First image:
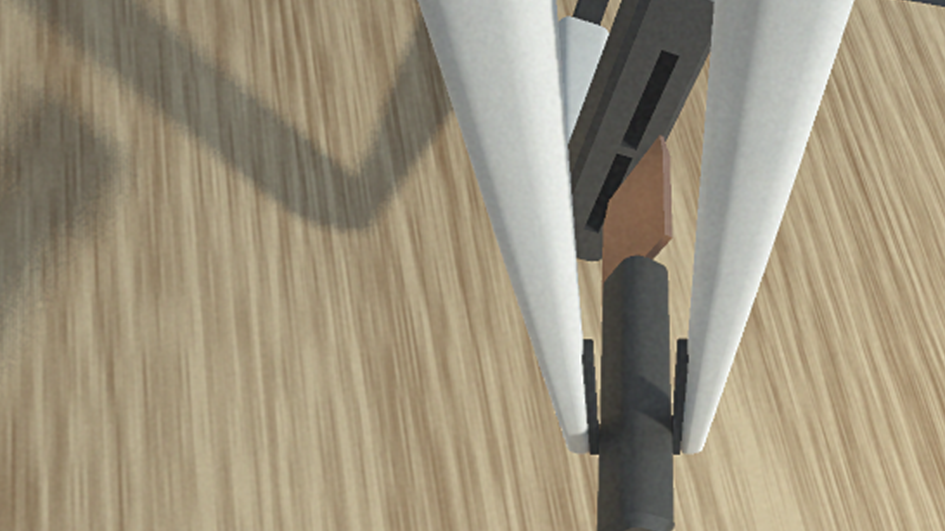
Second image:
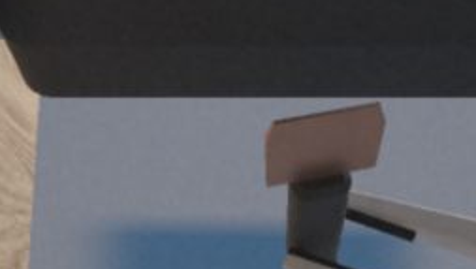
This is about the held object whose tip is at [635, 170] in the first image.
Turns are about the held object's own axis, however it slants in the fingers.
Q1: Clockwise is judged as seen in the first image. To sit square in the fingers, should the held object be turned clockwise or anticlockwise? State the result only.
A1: anticlockwise
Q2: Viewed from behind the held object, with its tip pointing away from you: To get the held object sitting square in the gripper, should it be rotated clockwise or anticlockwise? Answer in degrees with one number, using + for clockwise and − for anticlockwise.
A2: -32
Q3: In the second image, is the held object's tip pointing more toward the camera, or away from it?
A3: toward
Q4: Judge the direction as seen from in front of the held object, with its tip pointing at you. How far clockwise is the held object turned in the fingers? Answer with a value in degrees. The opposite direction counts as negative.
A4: -32
